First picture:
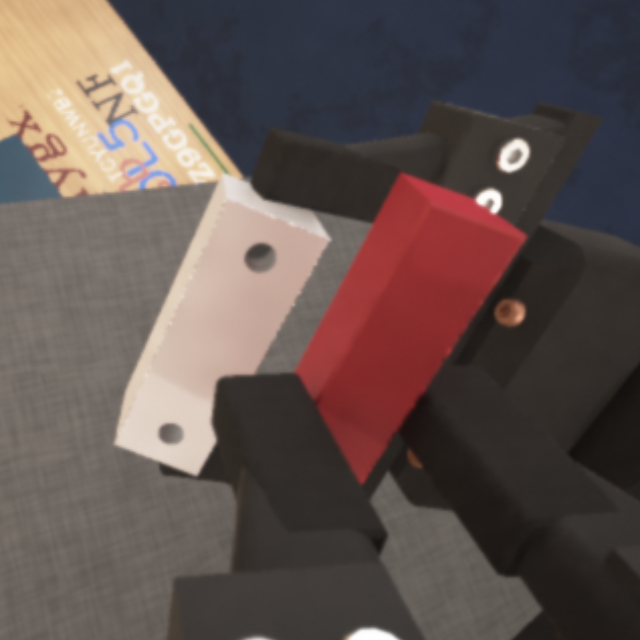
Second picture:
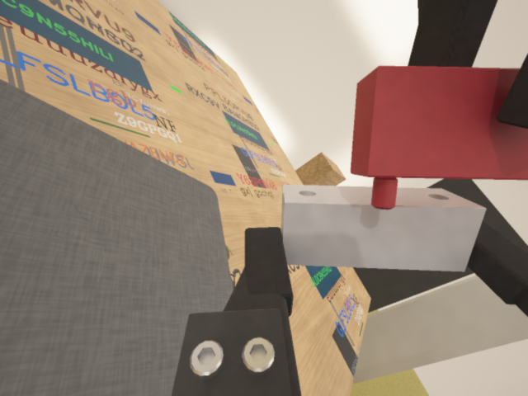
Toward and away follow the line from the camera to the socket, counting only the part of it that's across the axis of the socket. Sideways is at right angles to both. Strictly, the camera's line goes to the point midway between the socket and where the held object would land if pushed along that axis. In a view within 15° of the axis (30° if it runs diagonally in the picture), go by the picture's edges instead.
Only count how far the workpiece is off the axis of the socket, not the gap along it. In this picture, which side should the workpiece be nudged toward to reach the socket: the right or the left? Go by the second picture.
It should be nudged toward the left.

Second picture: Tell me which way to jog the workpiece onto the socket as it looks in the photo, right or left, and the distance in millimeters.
Left, 20.3 millimeters

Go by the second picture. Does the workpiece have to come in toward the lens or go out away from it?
out

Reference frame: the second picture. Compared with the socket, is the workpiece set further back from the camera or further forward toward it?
Further forward

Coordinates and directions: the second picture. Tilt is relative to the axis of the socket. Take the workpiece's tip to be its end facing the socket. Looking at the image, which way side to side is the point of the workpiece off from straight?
Right

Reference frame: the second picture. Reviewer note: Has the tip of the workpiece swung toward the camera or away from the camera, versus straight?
The tip has swung 8° toward the camera.
